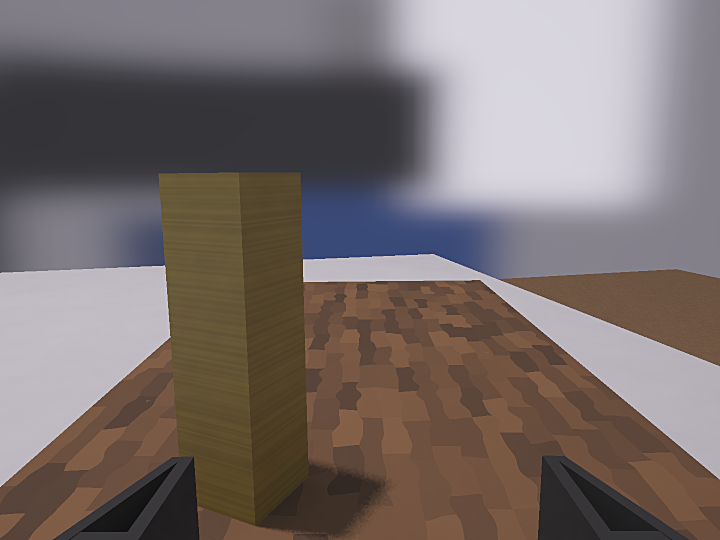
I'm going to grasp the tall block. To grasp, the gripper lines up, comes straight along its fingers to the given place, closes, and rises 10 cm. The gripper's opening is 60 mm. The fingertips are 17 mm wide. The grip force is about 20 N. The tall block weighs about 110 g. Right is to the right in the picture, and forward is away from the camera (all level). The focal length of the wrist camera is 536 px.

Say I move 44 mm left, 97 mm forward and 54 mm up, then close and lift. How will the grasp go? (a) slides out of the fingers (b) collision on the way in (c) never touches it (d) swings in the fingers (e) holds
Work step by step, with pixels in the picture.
Open fingertips: [142, 183] and [320, 182]
Their height above the table: 112 mm
Way in: clear.
The fingers overlap it by 22 mm from their tips.
Width at the pads: 39 mm
Once gripped, the pads press on it about 10° from head-on.
Weight: about 110 g
Center of mass: [240, 338]
The pads can hold that.
Answer: e

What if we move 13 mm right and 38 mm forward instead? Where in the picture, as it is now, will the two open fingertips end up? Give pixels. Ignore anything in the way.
[295, 408] and [540, 407]

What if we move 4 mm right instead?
[218, 502] and [561, 501]

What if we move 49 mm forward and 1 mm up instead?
[252, 386] and [478, 385]
